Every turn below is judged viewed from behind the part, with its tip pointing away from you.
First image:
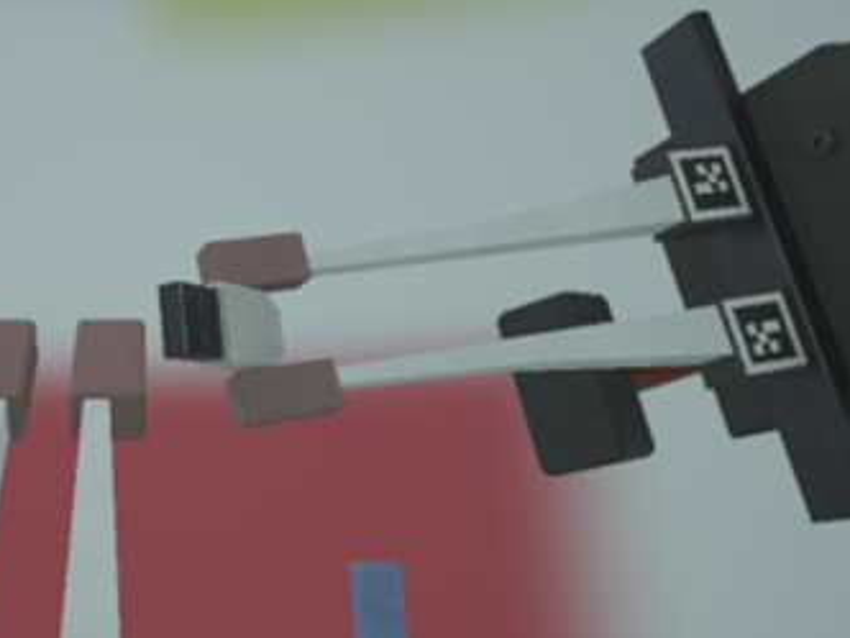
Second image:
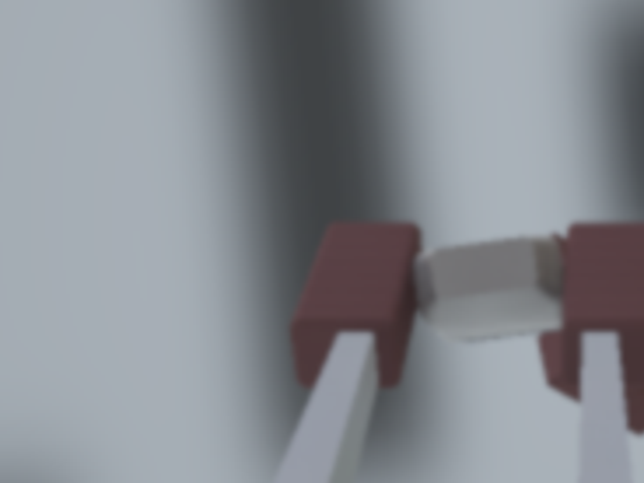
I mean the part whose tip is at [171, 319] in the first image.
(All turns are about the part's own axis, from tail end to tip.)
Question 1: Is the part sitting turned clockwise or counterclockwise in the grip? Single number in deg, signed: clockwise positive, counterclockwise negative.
-8

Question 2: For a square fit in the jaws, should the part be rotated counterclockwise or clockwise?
clockwise
